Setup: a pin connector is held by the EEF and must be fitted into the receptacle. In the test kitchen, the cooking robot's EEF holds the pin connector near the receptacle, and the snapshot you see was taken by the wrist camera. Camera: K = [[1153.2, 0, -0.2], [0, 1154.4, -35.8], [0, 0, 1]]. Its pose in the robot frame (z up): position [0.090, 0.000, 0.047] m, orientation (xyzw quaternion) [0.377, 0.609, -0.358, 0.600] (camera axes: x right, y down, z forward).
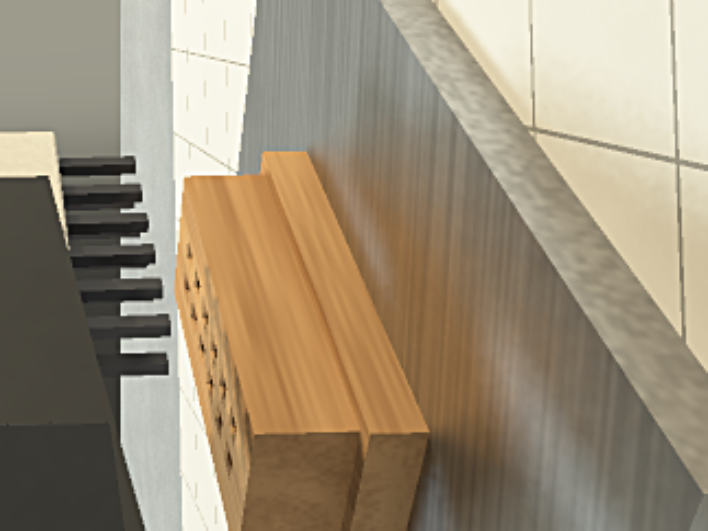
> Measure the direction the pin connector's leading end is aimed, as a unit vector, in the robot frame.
[-0.02, 0.00, -1.00]
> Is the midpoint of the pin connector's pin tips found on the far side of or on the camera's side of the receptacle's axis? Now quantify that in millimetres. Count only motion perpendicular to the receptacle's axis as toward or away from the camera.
Camera's side, 10 mm
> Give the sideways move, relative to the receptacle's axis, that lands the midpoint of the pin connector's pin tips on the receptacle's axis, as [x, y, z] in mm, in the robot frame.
[14.0, 0.1, 0.0]
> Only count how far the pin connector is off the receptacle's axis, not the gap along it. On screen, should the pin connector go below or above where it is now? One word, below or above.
below
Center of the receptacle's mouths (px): (207, 350)
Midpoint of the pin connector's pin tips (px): (150, 256)
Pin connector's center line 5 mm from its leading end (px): (103, 257)
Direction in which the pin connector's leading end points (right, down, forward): [1.00, -0.03, 0.02]
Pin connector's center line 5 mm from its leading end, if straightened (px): (104, 257)
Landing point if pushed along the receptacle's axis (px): (217, 254)
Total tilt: 1 degree
